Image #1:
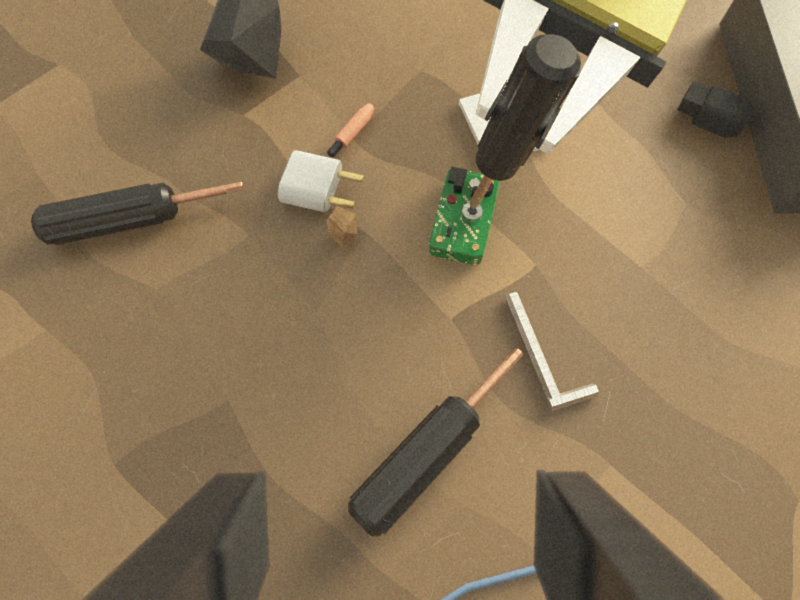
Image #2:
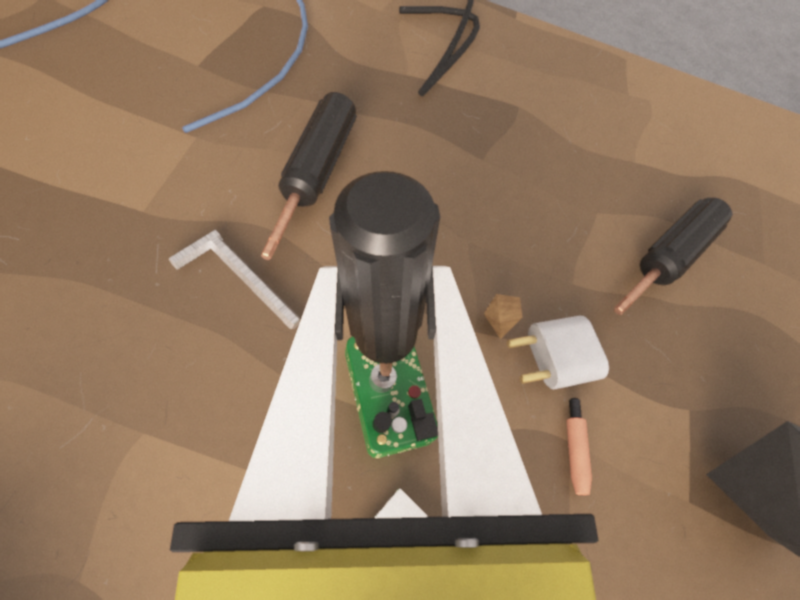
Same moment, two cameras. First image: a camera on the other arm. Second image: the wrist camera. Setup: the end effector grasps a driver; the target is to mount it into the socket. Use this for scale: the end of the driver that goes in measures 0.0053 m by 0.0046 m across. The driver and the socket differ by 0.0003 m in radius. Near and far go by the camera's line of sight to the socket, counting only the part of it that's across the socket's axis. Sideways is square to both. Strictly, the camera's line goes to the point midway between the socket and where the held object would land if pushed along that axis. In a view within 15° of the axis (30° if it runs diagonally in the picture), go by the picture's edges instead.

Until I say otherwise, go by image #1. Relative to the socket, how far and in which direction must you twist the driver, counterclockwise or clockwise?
Twist it 14° counterclockwise.
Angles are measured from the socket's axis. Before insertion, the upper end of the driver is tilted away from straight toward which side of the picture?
Right
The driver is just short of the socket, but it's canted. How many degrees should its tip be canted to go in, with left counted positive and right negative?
-9°
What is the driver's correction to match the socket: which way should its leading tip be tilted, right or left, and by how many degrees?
Right, 9 degrees
